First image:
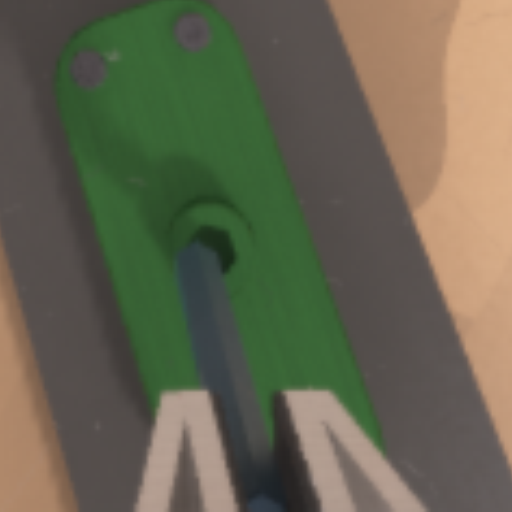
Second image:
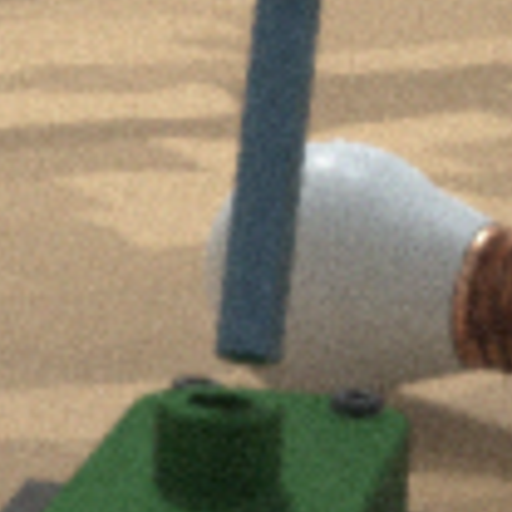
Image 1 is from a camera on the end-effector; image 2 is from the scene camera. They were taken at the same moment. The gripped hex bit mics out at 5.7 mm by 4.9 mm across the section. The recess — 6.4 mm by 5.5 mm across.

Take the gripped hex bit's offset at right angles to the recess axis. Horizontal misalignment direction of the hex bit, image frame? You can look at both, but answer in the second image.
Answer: right

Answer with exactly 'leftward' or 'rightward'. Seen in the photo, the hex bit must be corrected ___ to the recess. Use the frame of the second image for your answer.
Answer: leftward

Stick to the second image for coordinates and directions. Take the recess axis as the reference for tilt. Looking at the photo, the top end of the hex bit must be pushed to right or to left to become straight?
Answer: left

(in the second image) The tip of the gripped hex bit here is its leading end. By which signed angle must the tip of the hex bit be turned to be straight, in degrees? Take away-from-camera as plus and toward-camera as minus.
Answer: +23.4°

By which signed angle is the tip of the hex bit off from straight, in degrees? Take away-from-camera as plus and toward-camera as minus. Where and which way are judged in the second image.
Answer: -23.4°
